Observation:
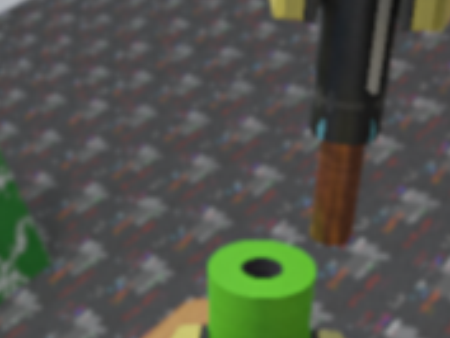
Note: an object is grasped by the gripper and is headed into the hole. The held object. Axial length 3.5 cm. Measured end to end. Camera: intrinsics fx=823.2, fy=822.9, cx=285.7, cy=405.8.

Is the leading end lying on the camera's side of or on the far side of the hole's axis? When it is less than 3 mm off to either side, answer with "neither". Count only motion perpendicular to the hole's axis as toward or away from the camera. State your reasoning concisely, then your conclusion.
Leading end at (331, 236), hole at (262, 268)
Gap along the axis ≈ 6.1 mm
Pushed straight in, it lands at (327, 277)
Its miss has a component of 4.9 px towards the camera
Scale that way ≈ 3.97 px/mm
Offset = 4.9 / 3.97 = 1.2 mm
So: neither
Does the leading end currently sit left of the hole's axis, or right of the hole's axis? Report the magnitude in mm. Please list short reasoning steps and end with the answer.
Leading end at (331, 236), hole at (262, 268)
Gap along the axis ≈ 6.1 mm
Pushed straight in, it lands at (327, 277)
Its miss has a component of 65.4 px right
Scale that way ≈ 7.45 px/mm
Offset = 65.4 / 7.45 = 8.8 mm
So: right, 8.8 mm
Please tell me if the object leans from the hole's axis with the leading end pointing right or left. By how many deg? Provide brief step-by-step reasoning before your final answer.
Leading end at (331, 236)
20 mm back along its center line: (350, 78)
If it were straight, that would be at (346, 79)
The difference has a component of 4.2 px right
At about 8.85 px/mm, that's 4.2 / 8.85 = 0.5 mm
Its back end leans asin(0.5 / 20) = 1° that way, so its leading end points left
So: left, 1°
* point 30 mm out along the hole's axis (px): (271, 34)
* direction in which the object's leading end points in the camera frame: [-0.08, 0.76, 0.65]
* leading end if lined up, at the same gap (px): (263, 227)
